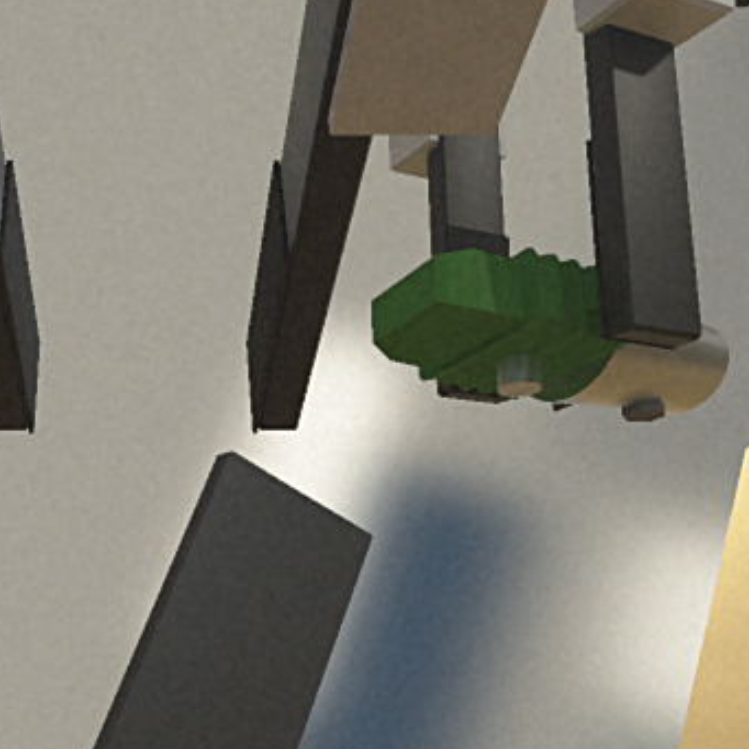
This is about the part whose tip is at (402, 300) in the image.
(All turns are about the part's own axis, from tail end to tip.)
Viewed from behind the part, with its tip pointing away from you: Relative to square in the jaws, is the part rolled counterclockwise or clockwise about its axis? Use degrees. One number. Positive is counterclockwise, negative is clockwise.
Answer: -6
